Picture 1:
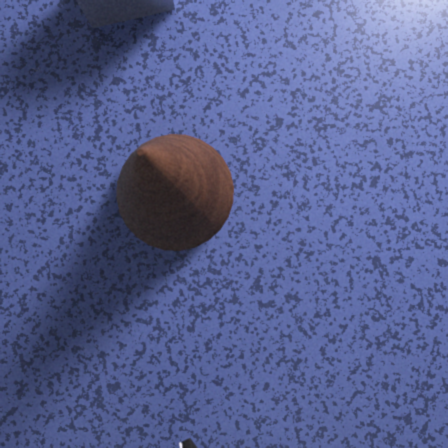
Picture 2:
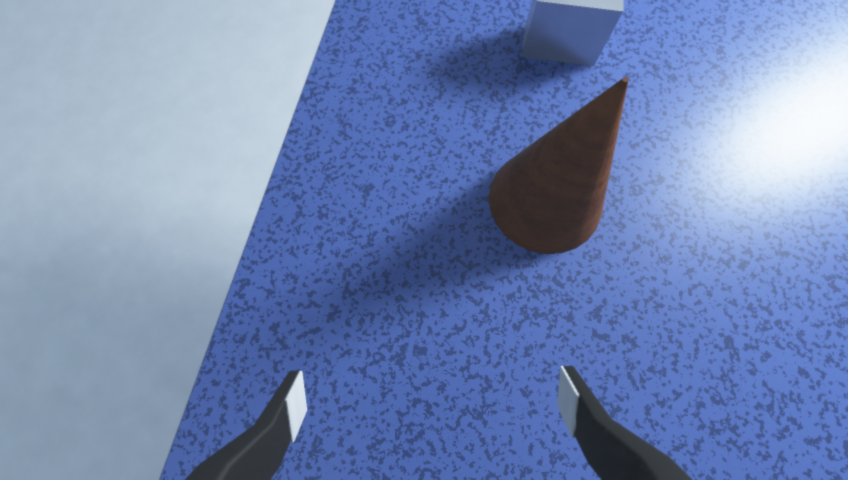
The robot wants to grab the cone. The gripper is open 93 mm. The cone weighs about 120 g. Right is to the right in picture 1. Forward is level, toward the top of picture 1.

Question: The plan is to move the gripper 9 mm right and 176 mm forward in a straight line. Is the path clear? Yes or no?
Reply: Yes
